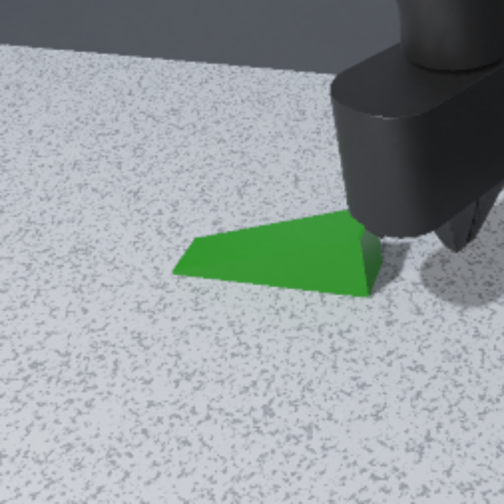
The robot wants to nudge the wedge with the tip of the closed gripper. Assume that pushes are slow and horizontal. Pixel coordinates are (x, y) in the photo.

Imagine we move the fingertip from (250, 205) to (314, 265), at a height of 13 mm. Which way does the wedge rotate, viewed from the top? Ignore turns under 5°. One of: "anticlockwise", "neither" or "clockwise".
anticlockwise
